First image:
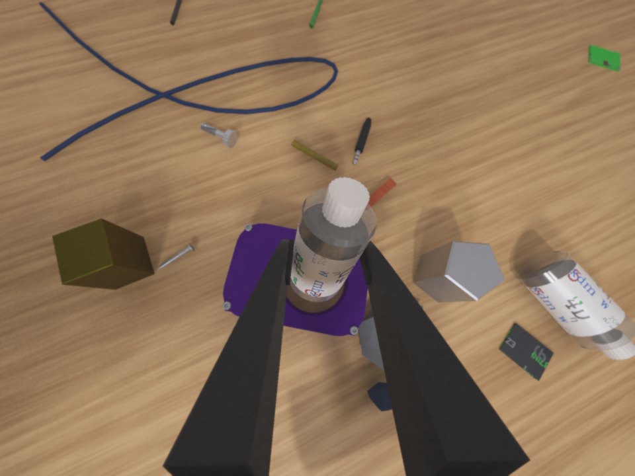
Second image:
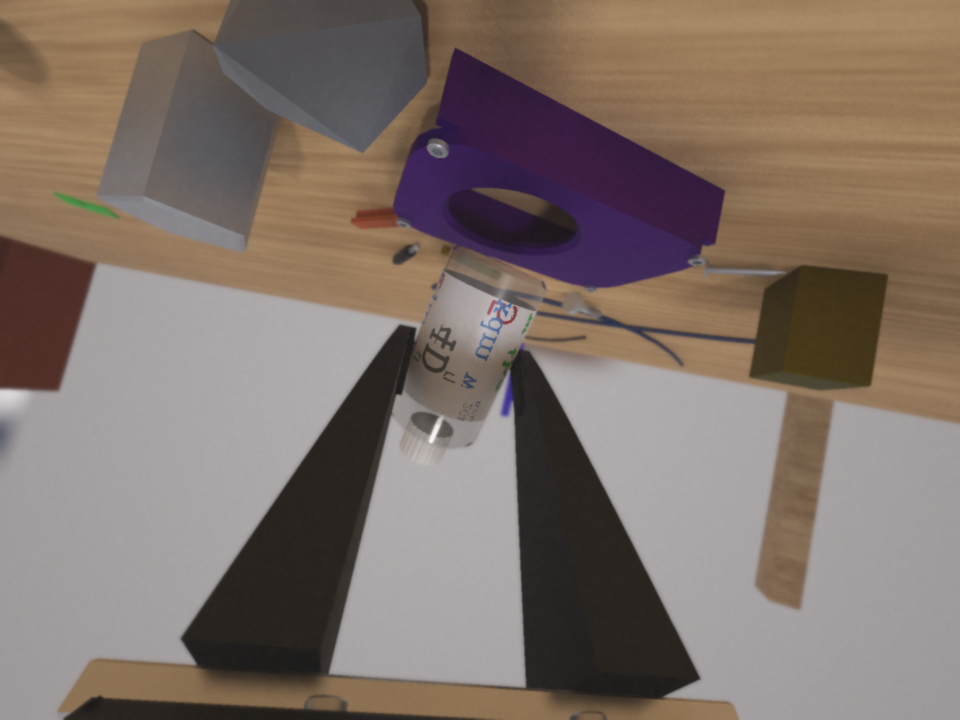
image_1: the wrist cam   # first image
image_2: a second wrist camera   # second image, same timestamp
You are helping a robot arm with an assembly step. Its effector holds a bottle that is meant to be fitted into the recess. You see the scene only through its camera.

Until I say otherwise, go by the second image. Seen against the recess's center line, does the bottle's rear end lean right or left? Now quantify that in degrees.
Left, 11 degrees

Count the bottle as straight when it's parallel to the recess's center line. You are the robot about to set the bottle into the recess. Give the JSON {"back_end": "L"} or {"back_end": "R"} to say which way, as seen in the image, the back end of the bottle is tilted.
{"back_end": "L"}

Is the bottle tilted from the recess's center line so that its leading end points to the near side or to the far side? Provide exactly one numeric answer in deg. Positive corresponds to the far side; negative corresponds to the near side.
-19

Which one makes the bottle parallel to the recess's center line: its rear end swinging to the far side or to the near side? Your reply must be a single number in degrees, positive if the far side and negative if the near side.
-19

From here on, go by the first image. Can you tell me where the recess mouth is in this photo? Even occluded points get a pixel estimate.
[314, 279]

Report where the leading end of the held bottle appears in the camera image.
[314, 277]

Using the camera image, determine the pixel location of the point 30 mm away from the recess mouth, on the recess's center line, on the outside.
[316, 274]

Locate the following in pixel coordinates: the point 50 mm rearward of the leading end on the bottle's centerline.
[334, 229]

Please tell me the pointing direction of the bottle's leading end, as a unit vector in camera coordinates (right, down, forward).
[-0.19, 0.57, 0.80]

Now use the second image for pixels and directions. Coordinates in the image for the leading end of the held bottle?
[502, 262]

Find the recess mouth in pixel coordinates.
[510, 227]

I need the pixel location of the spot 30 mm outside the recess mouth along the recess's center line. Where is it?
[490, 316]

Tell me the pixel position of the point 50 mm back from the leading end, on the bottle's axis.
[445, 394]

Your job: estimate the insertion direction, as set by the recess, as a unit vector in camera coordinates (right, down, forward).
[0.22, -0.97, 0.07]

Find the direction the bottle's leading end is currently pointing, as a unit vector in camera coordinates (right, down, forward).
[0.39, -0.88, -0.26]

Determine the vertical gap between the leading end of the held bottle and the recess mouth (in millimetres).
12 mm

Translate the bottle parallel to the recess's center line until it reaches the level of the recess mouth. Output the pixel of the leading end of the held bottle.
[510, 227]

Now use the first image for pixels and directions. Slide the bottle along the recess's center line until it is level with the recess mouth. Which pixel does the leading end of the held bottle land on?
[314, 279]
